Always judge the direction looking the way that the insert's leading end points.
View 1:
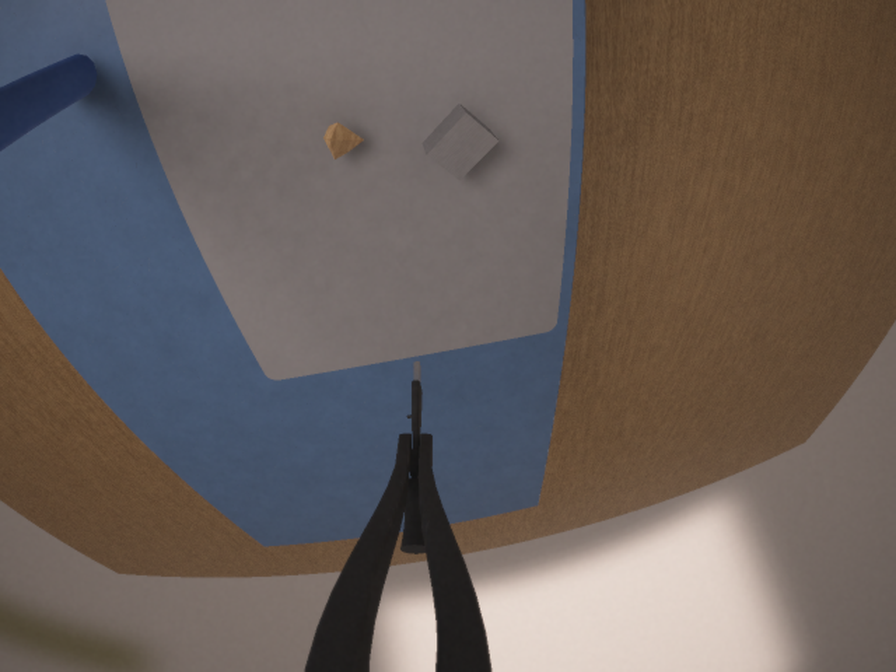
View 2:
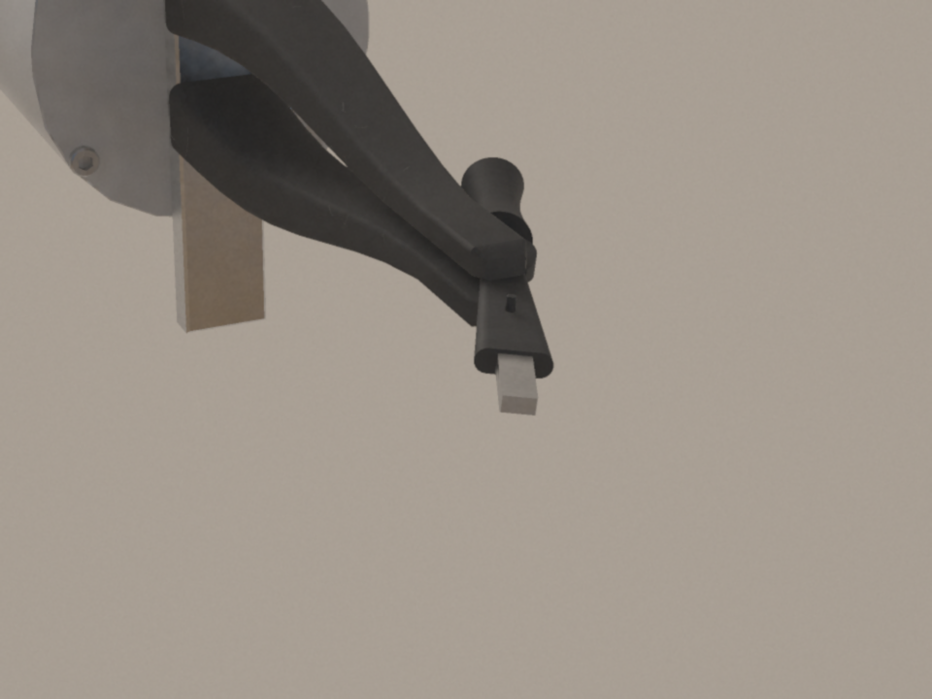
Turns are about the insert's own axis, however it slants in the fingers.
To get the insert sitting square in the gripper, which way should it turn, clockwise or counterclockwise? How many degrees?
6° clockwise
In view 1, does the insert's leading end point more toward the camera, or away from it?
away
